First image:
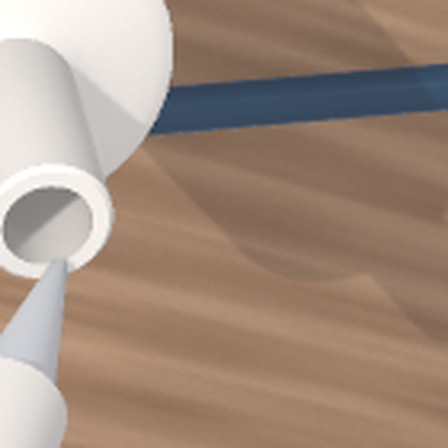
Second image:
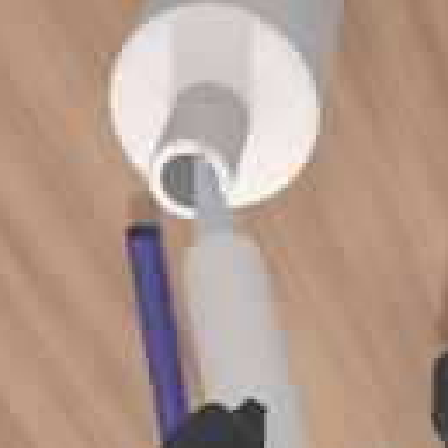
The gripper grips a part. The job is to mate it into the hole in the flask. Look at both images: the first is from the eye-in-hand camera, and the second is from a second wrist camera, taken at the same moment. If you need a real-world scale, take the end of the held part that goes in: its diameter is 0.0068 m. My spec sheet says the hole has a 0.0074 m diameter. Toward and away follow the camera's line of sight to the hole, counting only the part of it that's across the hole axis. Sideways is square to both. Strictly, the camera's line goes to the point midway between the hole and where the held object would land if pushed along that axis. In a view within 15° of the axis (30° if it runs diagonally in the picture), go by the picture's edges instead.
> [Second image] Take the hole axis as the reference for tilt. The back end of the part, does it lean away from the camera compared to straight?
Yes
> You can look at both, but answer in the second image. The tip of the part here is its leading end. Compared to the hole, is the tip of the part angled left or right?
Left.
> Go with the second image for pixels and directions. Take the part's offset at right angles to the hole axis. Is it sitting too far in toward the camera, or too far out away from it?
Too far in toward the camera
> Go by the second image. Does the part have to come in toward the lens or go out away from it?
out
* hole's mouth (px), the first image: (47, 226)
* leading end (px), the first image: (59, 264)
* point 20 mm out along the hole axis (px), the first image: (89, 383)
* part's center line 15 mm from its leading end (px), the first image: (17, 376)
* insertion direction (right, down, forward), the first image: [-0.14, -0.74, 0.65]
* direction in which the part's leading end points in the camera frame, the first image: [0.23, -0.72, 0.65]
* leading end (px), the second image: (200, 158)
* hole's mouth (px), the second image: (189, 181)
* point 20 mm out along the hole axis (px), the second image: (163, 255)
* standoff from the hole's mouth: 0 mm
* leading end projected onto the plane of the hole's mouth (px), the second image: (200, 157)
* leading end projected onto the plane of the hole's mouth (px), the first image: (59, 261)
